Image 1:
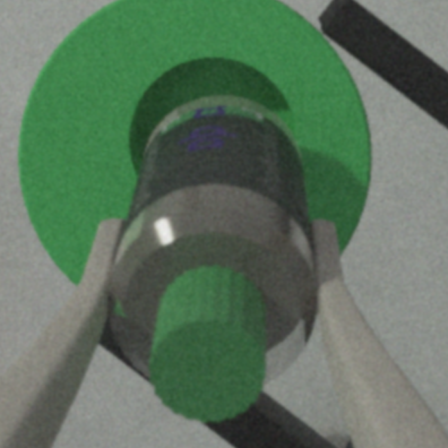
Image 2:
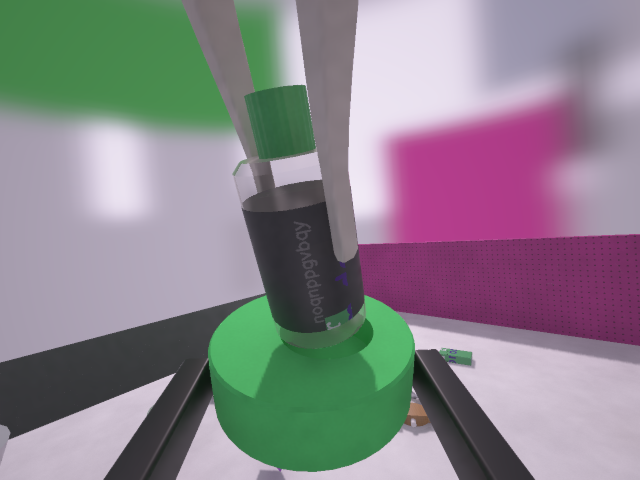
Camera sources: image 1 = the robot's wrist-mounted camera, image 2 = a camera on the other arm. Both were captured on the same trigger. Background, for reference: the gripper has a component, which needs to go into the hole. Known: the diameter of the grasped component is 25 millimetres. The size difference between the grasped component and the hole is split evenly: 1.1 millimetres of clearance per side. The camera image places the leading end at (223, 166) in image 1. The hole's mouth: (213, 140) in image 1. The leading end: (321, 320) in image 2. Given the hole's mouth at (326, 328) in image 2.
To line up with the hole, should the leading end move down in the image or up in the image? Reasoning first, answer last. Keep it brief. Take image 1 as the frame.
Leading end at (223, 166), hole at (213, 140)
Gap along the axis ≈ 4.8 mm
Pushed straight in, it lands at (224, 160)
Its miss has a component of 20.3 px down in the image
Scale that way ≈ 6.12 px/mm
Offset = 20.3 / 6.12 = 3.3 mm
So: up
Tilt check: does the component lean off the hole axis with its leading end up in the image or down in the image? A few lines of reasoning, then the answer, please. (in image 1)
Leading end at (223, 166)
50 mm back along its center line: (210, 335)
If it were straight, that would be at (204, 250)
The difference has a component of 88.4 px down in the image
At about 8.76 px/mm, that's 88.4 / 8.76 = 10.1 mm
Its rear end leans asin(10.1 / 50) = 12° that way, so its leading end points up in the image
So: up
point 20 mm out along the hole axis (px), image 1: (206, 163)
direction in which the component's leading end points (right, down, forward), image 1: [-0.03, -0.27, 0.96]
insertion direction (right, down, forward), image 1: [-0.02, -0.07, 1.00]
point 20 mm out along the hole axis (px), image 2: (325, 263)
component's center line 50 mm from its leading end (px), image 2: (282, 129)
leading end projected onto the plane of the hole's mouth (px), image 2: (321, 335)
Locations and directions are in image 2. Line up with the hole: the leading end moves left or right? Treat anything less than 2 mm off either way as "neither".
neither
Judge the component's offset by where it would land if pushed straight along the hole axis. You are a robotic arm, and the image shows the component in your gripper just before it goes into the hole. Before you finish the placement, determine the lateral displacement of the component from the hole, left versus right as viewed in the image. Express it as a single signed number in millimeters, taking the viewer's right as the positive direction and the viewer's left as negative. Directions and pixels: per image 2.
-1.3 mm
